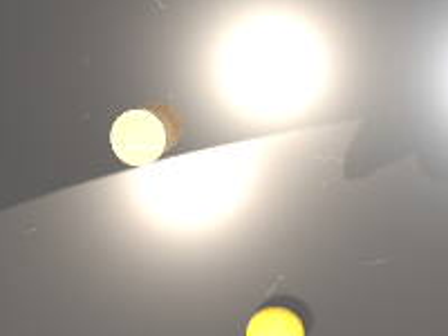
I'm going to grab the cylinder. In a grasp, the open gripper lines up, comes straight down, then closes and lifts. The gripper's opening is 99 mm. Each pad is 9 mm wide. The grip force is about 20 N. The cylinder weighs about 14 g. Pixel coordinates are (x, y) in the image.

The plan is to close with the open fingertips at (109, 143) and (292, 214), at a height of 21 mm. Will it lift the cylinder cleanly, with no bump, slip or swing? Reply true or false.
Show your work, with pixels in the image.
Way in: clear.
The fingers overlap it by 20 mm from their tips.
They only catch its edge, so the first finger pushes it aside.
Answer: false
